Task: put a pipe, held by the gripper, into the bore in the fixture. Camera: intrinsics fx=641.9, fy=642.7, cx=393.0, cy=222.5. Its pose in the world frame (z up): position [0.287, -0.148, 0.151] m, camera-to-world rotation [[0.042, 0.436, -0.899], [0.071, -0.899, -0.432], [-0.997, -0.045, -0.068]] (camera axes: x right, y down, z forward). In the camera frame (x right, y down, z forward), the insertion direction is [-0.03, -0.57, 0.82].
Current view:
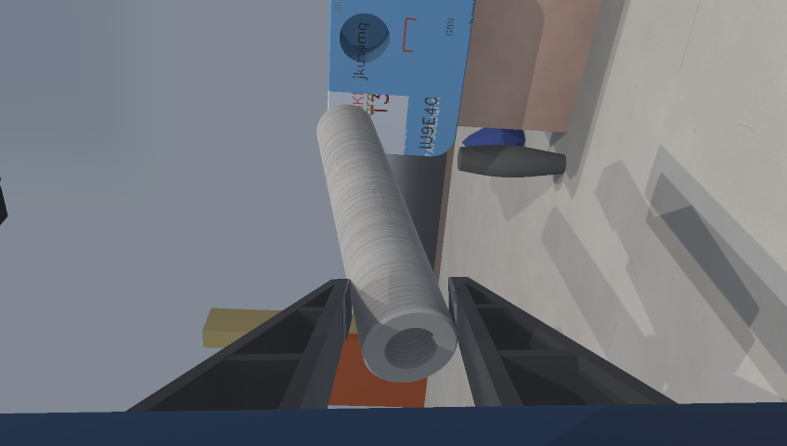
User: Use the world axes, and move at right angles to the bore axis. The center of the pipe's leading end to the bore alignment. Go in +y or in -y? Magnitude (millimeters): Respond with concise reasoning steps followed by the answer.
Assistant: Move right ≈ 6.5 mm, along [0.00, 0.00, -1.00]
Move away from the camera ≈ -10.5 mm, along [-0.16, -0.99, 0.00]
y: 6.5 × 0.0 + -10.5 × -0.99 = 10.4 mm
=> 10.4 mm +y

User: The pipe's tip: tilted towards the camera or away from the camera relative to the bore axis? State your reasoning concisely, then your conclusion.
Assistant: Tip at (345, 131)
50 mm back along its center line: (363, 192)
If it were straight, that would be at (340, 200)
The difference has a component of 8.1 px towards the camera
At about 2.56 px/mm, that's 8.1 / 2.56 = 3.2 mm
Its rear end leans asin(3.2 / 50) = 4° that way, so its tip points away from the camera
=> Away

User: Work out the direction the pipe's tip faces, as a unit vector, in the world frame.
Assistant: [-0.98, 0.09, 0.15]

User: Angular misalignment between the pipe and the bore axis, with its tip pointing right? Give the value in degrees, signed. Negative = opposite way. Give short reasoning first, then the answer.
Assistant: Tip at (345, 131)
50 mm back along its center line: (363, 192)
If it were straight, that would be at (340, 200)
The difference has a component of 22.8 px right
At about 3.04 px/mm, that's 22.8 / 3.04 = 7.5 mm
Its rear end leans asin(7.5 / 50) = 9° that way, so its tip points left
=> -9

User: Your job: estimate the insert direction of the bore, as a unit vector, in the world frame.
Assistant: [-0.99, 0.16, 0.00]

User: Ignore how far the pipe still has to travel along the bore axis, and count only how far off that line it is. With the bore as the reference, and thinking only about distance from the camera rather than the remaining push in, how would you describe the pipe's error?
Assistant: Further from the camera than the target
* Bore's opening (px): (364, 38)
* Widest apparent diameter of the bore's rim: 51 px
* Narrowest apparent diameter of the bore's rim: 49 px
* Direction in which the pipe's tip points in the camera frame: [-0.18, -0.52, 0.83]
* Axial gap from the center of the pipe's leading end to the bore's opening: 79.0 mm
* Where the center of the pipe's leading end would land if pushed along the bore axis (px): (350, 58)
